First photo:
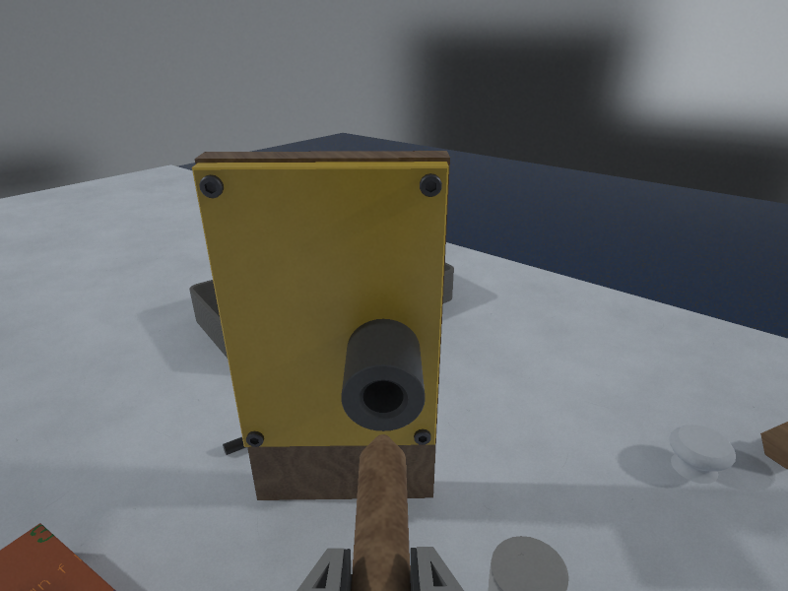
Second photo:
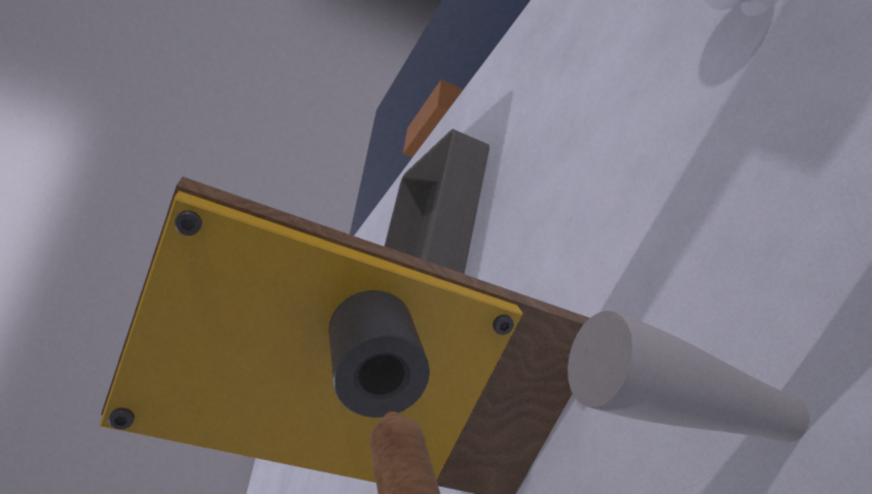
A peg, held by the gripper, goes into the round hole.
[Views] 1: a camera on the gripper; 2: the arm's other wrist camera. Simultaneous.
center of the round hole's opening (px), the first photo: [383, 399]
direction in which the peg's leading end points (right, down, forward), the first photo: [-0.01, -0.48, 0.88]
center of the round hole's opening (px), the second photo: [382, 378]
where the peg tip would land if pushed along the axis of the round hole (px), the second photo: [382, 378]
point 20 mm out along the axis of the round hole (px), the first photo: [382, 444]
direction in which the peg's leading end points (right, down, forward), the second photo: [-0.21, -0.36, 0.91]
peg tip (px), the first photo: [382, 440]
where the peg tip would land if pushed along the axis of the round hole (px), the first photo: [383, 399]
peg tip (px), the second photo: [391, 418]
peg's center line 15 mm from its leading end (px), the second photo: [401, 460]
